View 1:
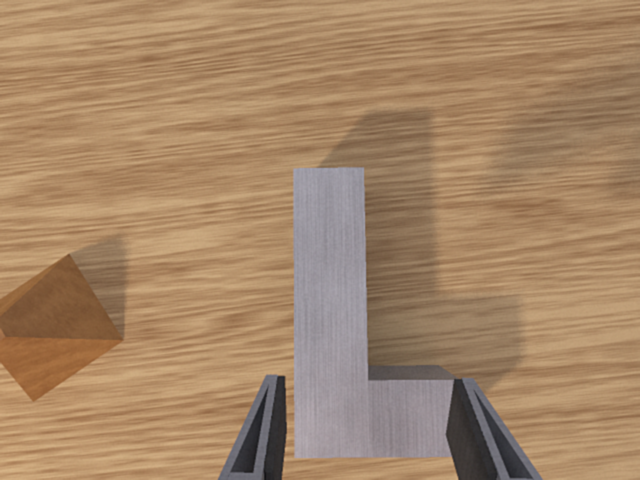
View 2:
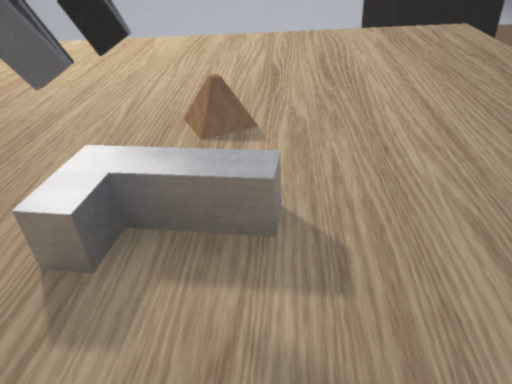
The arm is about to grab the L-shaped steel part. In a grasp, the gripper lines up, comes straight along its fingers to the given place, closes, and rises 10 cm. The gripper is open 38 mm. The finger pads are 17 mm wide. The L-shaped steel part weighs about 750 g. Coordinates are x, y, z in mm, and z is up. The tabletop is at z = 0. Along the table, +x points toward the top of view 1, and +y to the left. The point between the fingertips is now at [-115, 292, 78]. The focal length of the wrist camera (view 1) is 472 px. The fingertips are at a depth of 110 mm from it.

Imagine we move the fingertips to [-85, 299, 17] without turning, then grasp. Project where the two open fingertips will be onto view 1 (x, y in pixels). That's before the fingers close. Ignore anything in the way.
[282, 279] and [385, 280]

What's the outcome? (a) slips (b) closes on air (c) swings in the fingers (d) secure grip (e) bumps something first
d

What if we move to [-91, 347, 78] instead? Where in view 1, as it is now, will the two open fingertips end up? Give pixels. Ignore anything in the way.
[59, 299] and [216, 302]

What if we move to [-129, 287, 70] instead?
[310, 454] and [464, 457]

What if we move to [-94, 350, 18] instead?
[143, 306] and [246, 307]

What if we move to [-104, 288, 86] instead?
[301, 362] and [475, 365]

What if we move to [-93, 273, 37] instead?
[356, 303] and [474, 305]

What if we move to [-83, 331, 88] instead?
[107, 262] and [279, 265]
